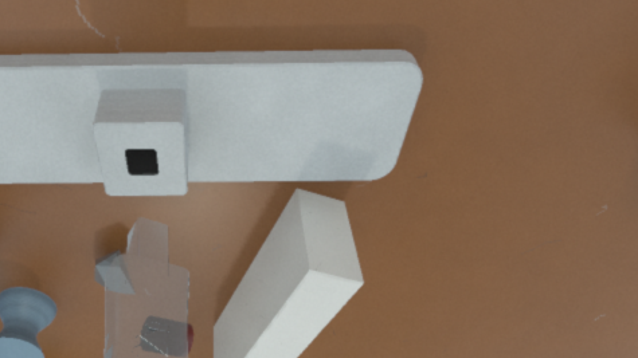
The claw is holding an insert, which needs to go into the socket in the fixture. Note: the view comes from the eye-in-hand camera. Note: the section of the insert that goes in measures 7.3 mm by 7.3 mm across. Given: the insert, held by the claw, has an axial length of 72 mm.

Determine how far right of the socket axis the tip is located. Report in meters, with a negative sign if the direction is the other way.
0.0034
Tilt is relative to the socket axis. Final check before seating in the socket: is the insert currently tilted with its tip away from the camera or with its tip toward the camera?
It is tilted with its tip 5° toward the camera.
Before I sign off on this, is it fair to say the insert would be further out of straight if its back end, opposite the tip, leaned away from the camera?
Yes
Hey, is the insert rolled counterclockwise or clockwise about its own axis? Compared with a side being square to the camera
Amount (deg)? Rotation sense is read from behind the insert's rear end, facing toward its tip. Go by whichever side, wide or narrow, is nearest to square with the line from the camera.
Clockwise, 21 deg
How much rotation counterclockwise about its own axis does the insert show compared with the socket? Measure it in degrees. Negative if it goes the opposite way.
-28
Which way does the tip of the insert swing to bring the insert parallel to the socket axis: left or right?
Right
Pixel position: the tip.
[147, 230]
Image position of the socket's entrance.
[142, 162]
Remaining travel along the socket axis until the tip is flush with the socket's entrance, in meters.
0.0247 m
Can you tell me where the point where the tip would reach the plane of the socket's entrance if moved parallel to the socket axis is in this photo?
[155, 162]
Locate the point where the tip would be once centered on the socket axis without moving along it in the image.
[132, 230]
